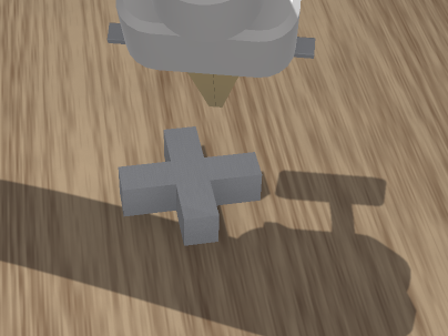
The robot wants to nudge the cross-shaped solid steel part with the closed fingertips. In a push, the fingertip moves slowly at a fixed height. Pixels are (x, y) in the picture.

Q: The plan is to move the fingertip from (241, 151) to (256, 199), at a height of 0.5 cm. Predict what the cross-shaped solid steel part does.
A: It slides, and turns clockwise by about 35° (seen from above).
